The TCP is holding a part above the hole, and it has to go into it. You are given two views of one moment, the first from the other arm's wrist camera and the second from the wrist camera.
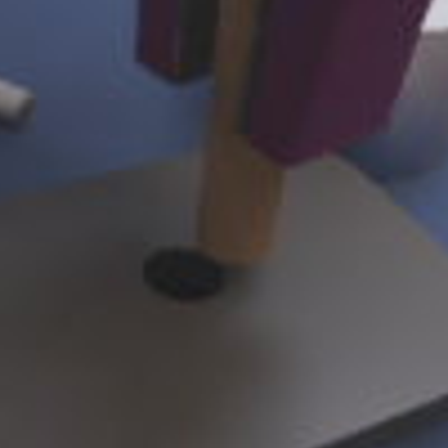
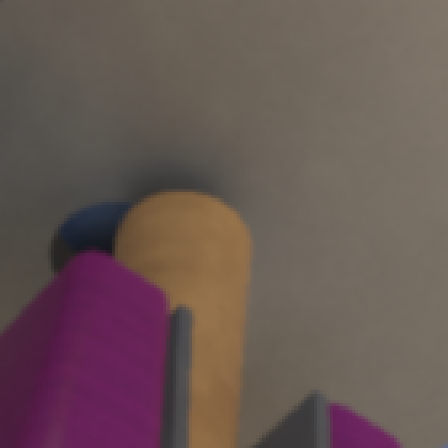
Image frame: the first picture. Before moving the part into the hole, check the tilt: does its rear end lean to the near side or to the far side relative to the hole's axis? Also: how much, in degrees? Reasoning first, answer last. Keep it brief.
Tip at (234, 240)
10 mm back along its center line: (242, 179)
If it were straight, that would be at (245, 180)
The difference has a component of 0.1 px to the far side
At about 4.42 px/mm, that's 0.1 / 4.42 = 0.0 mm
Its rear end leans asin(0.0 / 10) = 0° that way
=> 0°
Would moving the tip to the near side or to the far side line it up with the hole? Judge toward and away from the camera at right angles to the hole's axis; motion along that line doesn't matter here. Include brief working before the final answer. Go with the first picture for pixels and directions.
The first picture: tip at (234, 240), hole at (184, 274)
The second picture: tip at (184, 245), hole at (118, 256)
Let g be the gap along the axis, d the offset away from the first picture's camera, and s the offset to the right in the first picture
s ≈ 5.8 mm
In the first picture it looks 5.6 mm out along the axis: 0.77 g + 0.64 d - 0.01 s = 5.6
In the second picture it looks -1.3 mm out along the axis: 0.61 g - 0.78 d - 0.12 s = -1.3
Solving: g = 4.1 mm, d = 4.0 mm
=> near side
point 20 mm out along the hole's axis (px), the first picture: (203, 152)
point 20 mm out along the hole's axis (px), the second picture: (104, 419)
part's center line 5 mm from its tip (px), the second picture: (179, 284)
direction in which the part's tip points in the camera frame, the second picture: [0.07, -0.55, 0.84]
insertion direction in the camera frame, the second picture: [0.02, -0.55, 0.84]
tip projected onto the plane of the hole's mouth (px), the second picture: (185, 215)
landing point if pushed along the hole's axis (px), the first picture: (229, 263)
